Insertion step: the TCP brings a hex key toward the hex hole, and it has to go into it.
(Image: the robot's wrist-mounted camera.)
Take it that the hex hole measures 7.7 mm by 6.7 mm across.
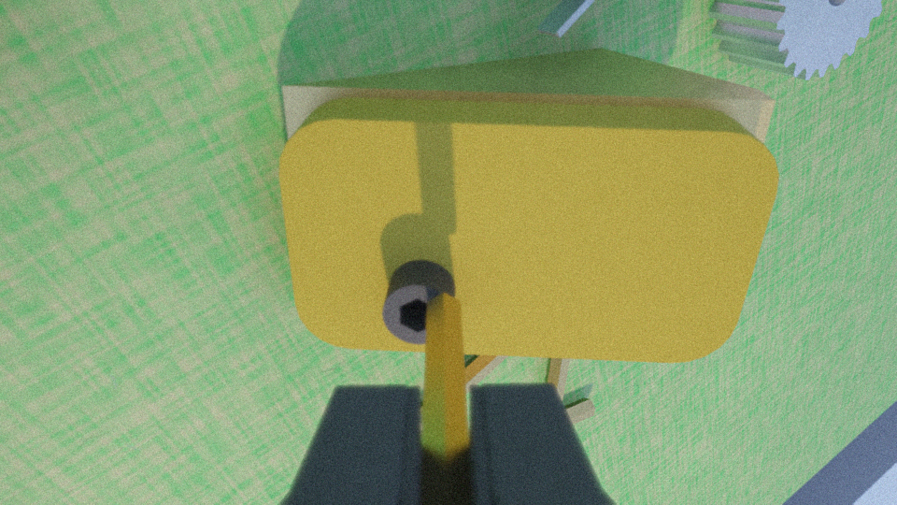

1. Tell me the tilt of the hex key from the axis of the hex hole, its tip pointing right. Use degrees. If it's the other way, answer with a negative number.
-2.8
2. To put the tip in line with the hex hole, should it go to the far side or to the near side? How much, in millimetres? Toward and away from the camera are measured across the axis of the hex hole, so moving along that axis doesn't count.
3.3 mm to the far side
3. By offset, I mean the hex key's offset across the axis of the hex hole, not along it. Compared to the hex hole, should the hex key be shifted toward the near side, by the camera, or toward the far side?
Toward the far side, 3.3 mm.
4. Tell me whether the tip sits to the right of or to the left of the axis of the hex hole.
right
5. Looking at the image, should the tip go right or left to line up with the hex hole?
left
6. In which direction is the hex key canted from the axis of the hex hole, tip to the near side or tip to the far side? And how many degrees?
4.7 degrees to the far side
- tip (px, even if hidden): [444, 308]
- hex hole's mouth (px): [417, 315]
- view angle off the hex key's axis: 30.2 degrees
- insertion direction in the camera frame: [0.05, -0.49, 0.87]
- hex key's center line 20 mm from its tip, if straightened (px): [436, 383]
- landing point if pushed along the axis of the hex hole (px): [444, 304]
